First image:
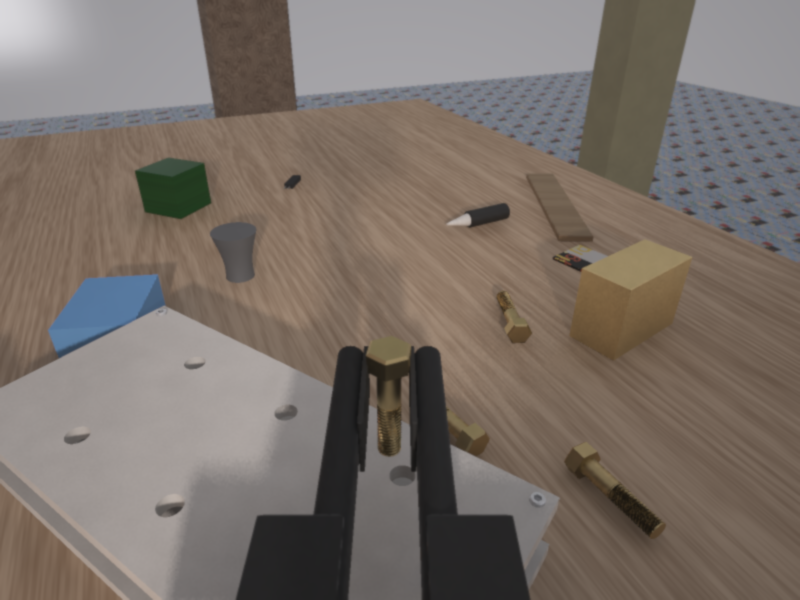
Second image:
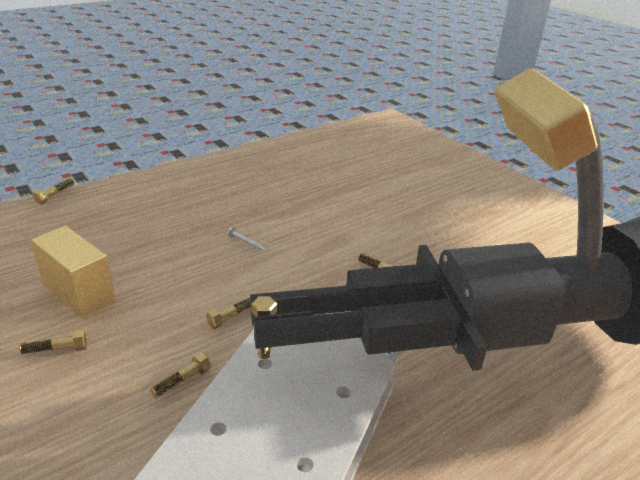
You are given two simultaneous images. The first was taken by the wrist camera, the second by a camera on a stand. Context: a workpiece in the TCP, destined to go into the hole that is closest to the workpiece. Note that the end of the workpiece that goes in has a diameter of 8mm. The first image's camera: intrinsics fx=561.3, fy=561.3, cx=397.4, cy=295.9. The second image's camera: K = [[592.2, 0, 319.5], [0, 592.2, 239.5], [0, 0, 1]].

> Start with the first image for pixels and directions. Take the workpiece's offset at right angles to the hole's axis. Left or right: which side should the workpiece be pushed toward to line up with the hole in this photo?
right
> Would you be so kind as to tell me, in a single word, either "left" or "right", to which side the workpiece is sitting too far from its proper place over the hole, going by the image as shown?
left
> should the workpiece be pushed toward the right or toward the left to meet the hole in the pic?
toward the right
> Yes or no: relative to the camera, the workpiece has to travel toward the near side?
Yes
